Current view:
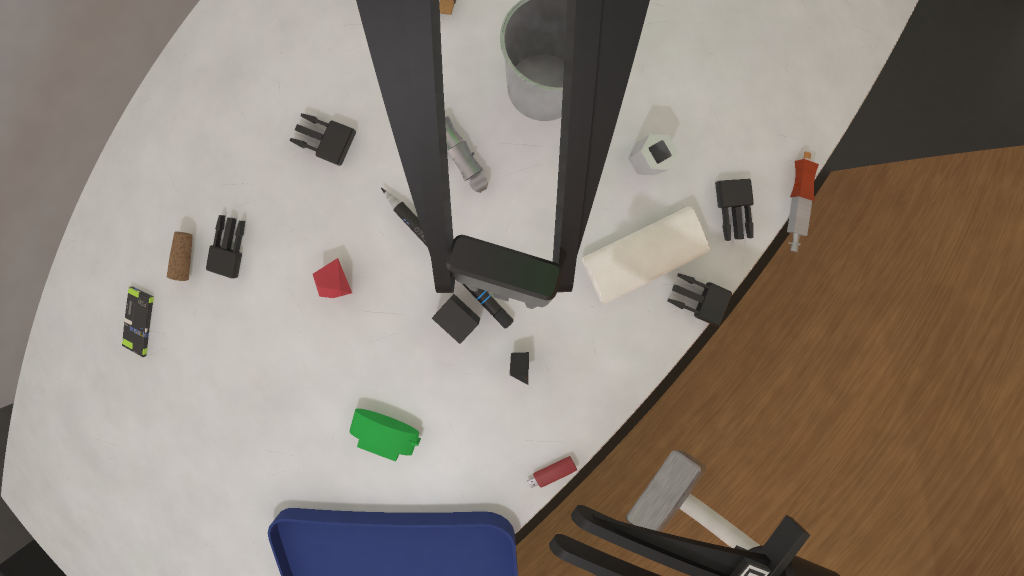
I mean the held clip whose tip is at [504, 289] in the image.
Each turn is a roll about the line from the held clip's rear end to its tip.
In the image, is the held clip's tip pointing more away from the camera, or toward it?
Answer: Away
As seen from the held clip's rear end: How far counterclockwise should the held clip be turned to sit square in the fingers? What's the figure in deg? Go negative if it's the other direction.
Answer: 18
